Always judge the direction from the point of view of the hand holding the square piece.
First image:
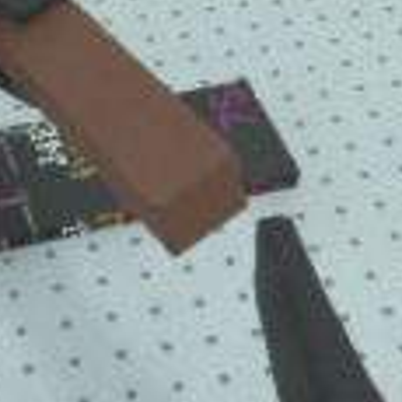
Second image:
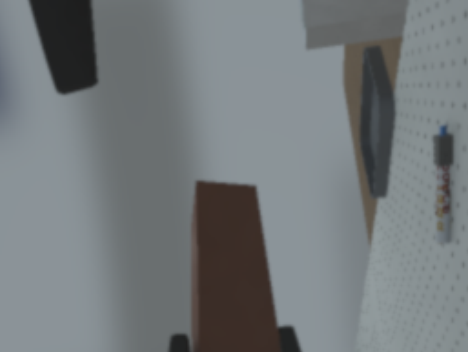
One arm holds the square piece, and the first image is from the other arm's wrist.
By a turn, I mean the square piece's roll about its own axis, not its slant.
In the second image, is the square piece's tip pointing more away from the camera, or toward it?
away
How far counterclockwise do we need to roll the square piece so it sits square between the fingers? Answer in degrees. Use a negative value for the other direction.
+10
